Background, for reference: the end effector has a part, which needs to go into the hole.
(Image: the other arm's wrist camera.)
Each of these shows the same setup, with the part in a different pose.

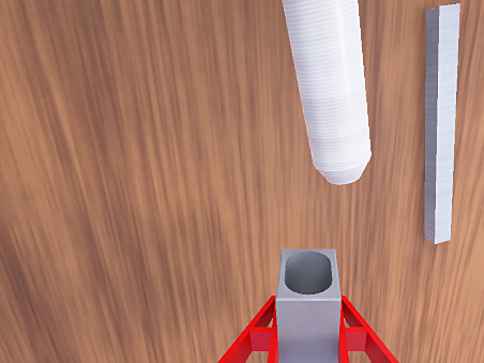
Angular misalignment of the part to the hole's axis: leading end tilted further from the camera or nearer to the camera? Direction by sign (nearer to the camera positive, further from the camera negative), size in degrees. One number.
-4

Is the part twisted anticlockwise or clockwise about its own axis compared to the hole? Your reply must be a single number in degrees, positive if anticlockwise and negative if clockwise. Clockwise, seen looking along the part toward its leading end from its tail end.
0
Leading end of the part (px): (343, 171)
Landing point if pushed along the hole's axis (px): (336, 289)

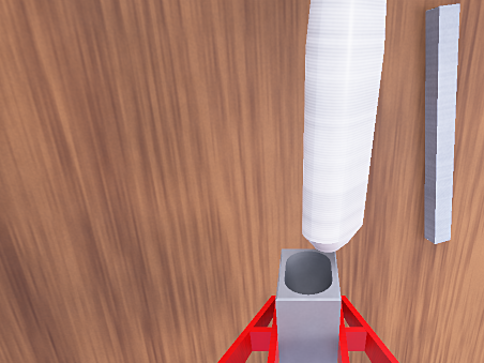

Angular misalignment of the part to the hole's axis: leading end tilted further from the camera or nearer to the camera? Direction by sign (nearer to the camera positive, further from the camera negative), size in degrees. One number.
0

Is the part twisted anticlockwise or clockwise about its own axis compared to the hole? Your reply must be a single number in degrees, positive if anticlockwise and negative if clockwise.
-38
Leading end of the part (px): (331, 241)
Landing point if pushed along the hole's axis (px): (330, 269)

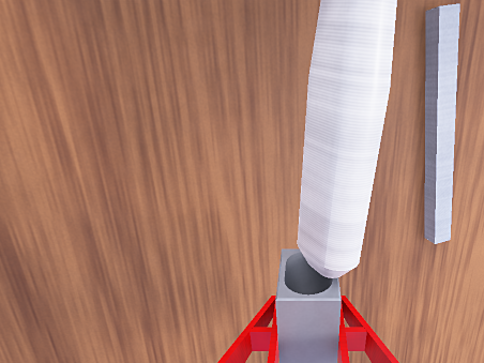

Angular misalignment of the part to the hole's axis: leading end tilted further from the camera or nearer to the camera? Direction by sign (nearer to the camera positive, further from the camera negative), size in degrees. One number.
2

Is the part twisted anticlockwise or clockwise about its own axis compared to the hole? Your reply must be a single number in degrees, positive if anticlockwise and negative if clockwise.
36
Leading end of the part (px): (325, 266)
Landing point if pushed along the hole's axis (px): (325, 276)
